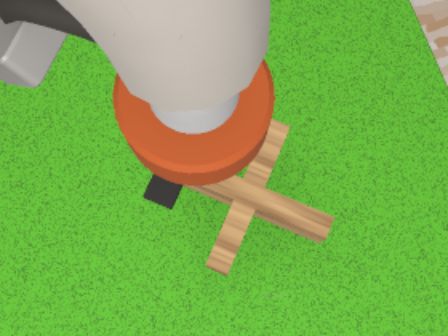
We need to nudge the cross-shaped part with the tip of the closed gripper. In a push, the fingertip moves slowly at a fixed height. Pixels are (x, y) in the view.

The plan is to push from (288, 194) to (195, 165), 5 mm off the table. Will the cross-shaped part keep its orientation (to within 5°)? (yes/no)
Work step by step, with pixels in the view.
In the view, it goes mostly left.
The center of mass is at (248, 197).
The push's line passes above the center of mass.
Pushing left, above the center of mass, turns it counterclockwise.
Answer: no
